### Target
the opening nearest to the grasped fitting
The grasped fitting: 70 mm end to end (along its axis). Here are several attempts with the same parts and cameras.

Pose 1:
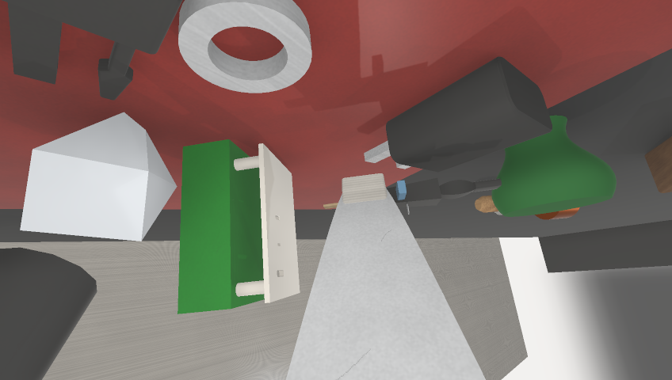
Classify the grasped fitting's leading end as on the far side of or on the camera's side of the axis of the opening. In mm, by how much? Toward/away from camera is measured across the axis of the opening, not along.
Camera's side, 2.8 mm

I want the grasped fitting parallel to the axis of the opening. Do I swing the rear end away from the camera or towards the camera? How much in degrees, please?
0°

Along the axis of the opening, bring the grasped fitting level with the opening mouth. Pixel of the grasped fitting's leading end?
(274,213)

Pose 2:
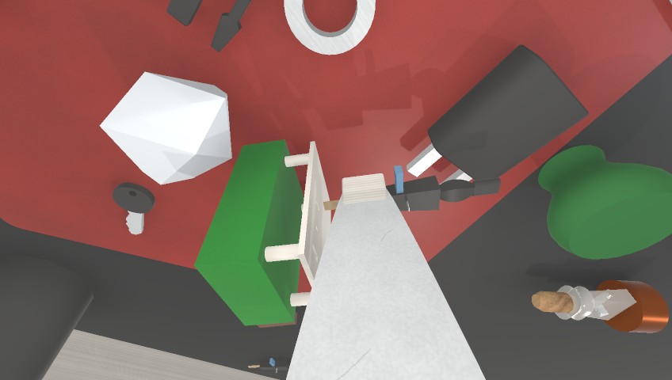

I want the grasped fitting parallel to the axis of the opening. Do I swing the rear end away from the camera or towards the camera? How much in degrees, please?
0°

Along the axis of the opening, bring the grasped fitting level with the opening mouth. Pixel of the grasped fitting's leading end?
(318,206)
